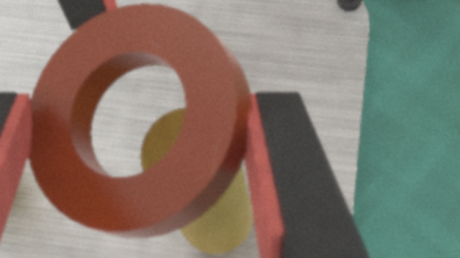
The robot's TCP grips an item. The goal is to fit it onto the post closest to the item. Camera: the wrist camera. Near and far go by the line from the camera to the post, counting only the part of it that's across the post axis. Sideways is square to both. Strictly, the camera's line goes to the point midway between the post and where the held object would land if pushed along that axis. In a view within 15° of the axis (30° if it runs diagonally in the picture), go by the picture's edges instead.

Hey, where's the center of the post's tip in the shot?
(188, 152)
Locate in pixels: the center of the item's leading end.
(146, 124)
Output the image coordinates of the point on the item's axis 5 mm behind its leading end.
(132, 116)
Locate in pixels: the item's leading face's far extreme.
(108, 36)
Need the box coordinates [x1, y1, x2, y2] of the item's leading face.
[49, 20, 253, 239]
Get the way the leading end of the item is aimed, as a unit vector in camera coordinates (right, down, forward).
[0.41, 0.33, 0.85]
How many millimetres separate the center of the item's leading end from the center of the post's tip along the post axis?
9.4 mm
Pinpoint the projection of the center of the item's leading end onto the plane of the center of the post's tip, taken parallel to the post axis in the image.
(154, 140)
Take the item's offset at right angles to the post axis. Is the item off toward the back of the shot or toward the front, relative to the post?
Toward the back
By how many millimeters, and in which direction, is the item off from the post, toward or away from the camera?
4.6 mm away from the camera
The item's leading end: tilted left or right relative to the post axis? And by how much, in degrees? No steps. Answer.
Right, 15.6°
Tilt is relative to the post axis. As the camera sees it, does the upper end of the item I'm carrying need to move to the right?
Yes
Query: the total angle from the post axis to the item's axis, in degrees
17.0°
